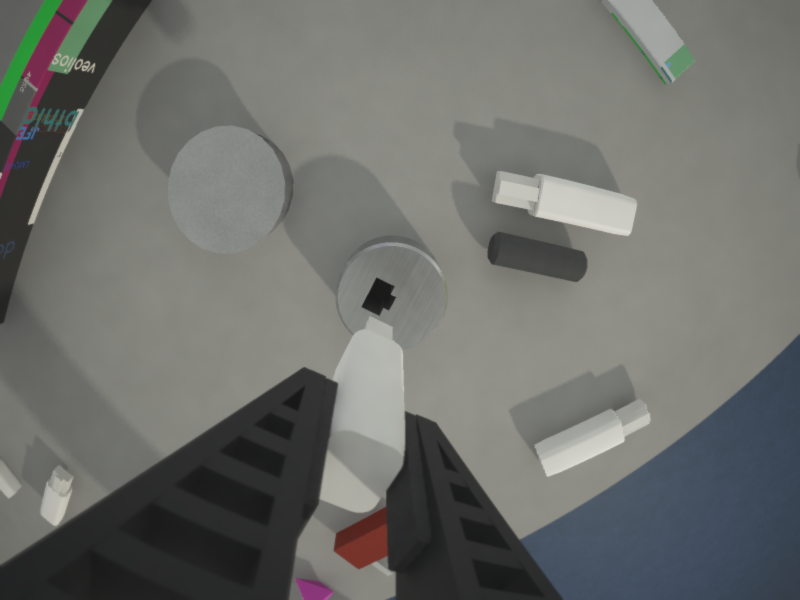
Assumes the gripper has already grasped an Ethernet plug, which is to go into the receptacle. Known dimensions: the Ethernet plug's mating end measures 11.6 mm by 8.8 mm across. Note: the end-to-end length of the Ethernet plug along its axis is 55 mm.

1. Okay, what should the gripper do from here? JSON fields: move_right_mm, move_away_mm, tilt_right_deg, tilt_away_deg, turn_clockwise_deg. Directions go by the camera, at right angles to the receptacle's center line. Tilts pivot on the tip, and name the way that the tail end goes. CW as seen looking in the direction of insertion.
{"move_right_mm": 0.0, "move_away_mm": -0.2, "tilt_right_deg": 0, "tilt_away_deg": 0, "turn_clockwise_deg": 0}

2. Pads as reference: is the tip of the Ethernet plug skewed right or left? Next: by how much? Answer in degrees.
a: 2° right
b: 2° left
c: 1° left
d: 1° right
a
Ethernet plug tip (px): [371, 339]
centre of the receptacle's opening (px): [377, 296]
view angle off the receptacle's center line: 17°
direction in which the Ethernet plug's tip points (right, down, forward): [-0.01, -0.29, 0.96]
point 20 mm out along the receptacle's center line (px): [375, 315]
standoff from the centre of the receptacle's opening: 39.7 mm
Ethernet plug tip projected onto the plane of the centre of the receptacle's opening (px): [377, 297]
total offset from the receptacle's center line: 0.2 mm
